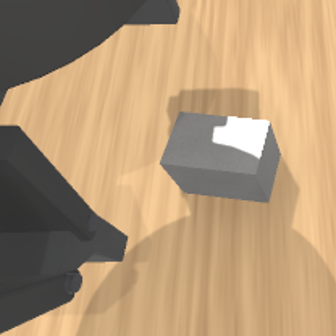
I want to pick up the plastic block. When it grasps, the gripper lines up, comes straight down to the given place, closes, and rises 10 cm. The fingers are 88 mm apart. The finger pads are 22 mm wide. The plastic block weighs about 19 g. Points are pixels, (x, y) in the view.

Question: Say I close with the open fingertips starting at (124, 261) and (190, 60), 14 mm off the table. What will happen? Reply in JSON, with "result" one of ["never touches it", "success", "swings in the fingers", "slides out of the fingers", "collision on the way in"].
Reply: {"result": "success"}
